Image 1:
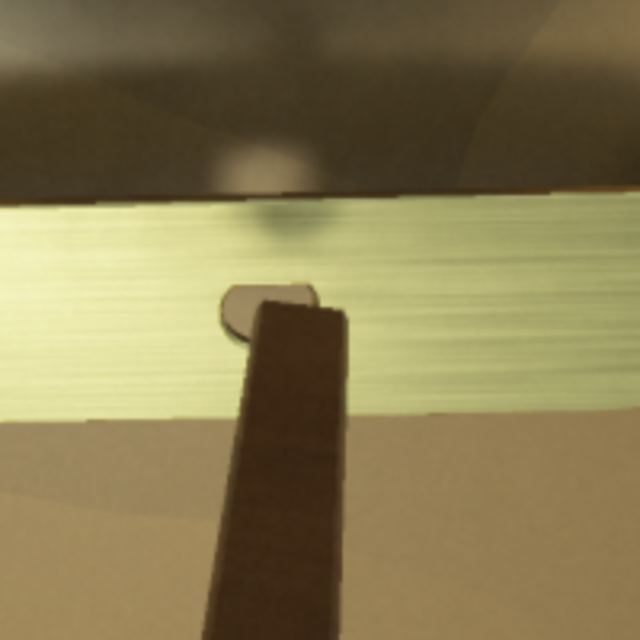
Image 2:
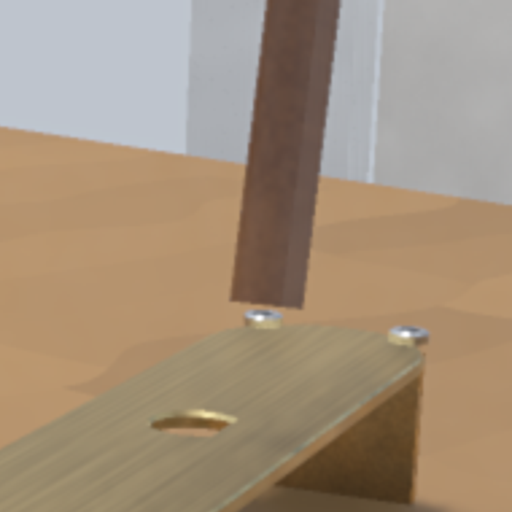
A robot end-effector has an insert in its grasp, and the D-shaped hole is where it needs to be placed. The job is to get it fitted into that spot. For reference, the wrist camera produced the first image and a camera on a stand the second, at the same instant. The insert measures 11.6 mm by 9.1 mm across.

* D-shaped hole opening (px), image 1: [269, 312]
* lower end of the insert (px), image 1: [300, 326]
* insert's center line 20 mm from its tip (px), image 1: [290, 434]
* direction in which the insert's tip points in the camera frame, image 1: [0.22, -0.44, 0.87]
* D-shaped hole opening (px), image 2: [195, 423]
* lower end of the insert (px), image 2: [270, 306]
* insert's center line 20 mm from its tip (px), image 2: [287, 165]
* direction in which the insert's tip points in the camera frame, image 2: [-0.12, 0.99, 0.05]
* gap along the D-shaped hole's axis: 18.8 mm
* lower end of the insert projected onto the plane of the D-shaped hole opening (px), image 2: [263, 433]
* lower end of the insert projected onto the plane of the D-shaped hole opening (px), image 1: [278, 246]
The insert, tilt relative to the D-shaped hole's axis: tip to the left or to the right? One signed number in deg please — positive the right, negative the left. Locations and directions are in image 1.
12
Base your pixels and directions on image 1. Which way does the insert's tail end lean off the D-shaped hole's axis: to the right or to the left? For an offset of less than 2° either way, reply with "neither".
left
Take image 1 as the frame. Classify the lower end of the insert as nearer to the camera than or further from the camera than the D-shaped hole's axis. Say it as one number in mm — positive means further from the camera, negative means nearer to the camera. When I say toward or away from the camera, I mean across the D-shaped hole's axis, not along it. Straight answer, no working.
-10.2
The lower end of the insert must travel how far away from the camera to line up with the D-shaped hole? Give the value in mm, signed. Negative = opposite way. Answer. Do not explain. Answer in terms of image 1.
10.2
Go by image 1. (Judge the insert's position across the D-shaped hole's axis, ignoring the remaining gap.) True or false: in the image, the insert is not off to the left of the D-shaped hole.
True
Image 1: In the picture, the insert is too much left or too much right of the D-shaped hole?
Too much right
